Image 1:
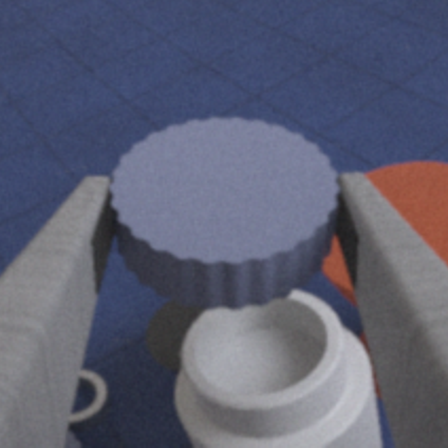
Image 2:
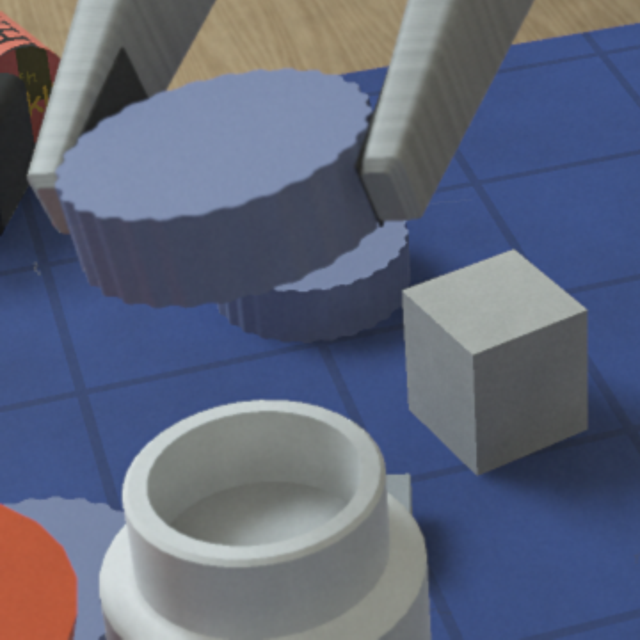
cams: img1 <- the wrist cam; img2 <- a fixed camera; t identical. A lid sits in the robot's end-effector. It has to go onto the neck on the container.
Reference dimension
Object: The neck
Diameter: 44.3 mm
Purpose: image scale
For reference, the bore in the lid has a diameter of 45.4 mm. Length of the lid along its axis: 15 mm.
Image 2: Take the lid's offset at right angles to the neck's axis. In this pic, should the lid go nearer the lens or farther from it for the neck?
Nearer

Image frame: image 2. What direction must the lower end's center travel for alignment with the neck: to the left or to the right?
left

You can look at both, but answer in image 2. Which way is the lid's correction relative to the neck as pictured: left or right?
Left

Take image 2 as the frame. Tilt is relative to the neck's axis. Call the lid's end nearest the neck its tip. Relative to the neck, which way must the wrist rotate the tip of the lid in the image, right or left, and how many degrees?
Left, 9 degrees

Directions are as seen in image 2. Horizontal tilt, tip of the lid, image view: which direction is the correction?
Left

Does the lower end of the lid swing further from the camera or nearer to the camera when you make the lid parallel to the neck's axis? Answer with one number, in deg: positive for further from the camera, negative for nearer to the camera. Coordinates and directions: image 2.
+6
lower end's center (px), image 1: [224, 230]
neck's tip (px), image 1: [260, 343]
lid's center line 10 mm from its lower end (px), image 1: [224, 199]
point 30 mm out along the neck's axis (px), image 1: [240, 273]
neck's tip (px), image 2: [254, 475]
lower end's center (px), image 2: [237, 224]
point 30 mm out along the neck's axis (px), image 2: [239, 330]
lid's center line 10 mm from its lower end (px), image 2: [221, 169]
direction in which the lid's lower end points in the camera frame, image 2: [0.18, 0.87, 0.47]
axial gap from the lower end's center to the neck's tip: 48.7 mm
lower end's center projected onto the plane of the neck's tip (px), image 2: [261, 466]
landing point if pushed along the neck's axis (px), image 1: [260, 351]

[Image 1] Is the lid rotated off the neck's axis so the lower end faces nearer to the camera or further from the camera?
further

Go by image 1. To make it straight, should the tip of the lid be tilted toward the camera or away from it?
The tip should be tilted 3° toward the camera.
